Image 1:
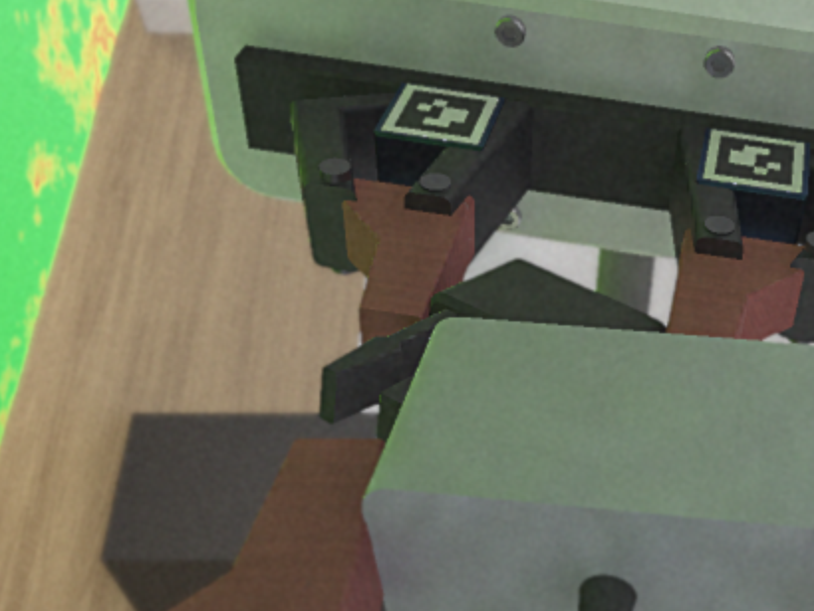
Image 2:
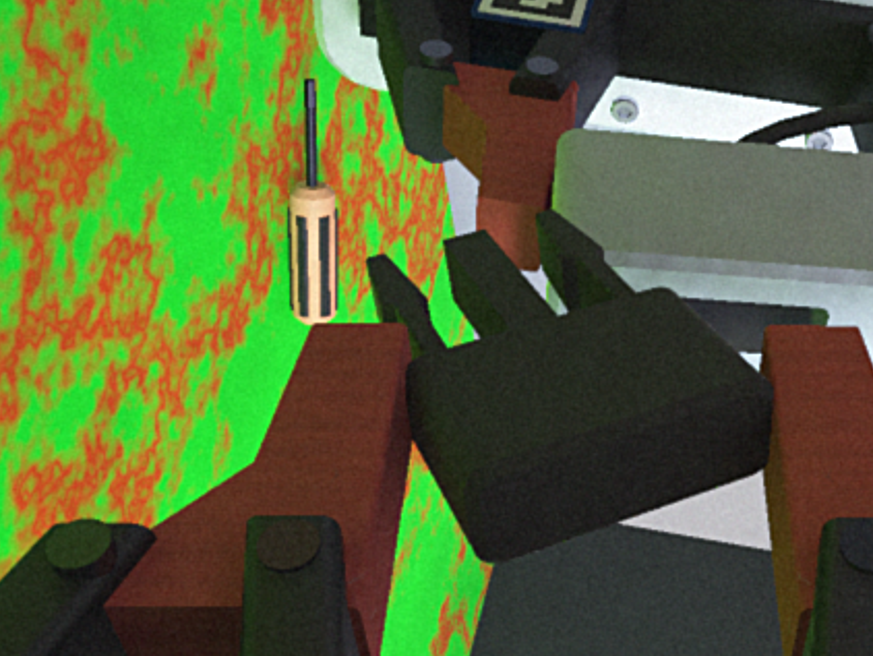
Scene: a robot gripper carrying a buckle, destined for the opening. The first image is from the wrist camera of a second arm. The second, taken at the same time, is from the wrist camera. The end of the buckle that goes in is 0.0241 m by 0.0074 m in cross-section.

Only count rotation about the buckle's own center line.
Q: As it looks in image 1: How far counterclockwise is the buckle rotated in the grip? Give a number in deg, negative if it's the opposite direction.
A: -5
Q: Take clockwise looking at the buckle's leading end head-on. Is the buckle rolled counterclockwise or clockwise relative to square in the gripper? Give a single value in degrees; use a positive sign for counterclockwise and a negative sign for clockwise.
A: -5
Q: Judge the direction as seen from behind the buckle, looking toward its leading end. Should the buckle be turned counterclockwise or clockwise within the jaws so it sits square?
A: Clockwise
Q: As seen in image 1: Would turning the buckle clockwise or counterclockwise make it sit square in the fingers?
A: Counterclockwise
